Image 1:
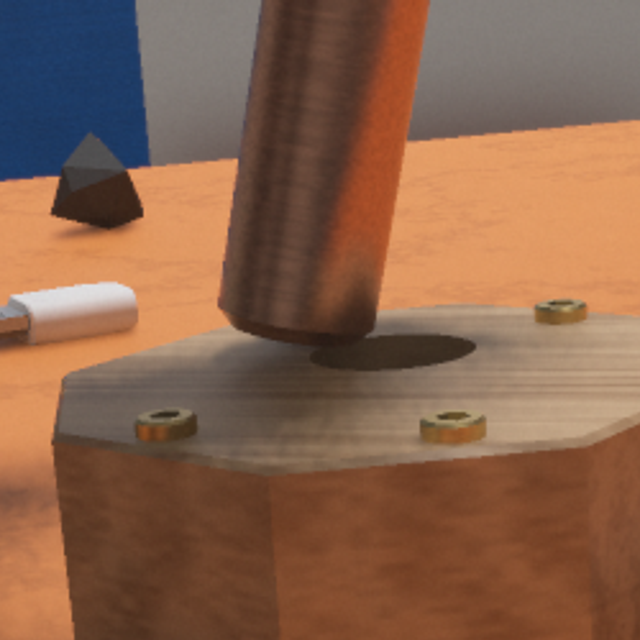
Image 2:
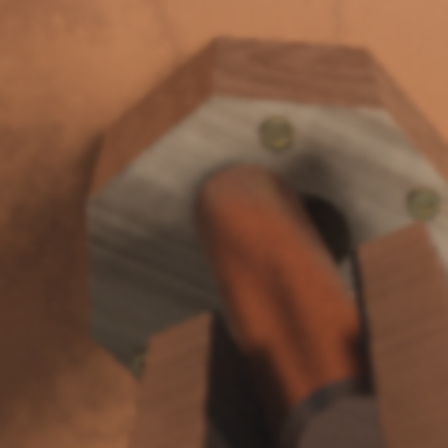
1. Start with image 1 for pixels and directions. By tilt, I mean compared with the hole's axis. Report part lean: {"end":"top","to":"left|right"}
{"end":"top","to":"right"}
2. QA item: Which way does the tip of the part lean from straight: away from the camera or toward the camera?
The tip leans 2.1° toward the camera.
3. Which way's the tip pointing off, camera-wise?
Toward the camera.
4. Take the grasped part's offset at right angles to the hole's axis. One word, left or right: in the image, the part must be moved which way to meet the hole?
right
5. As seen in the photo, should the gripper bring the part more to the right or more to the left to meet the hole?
It should bring it more to the right.
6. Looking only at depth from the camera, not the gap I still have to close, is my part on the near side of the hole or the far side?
It's on the far side.
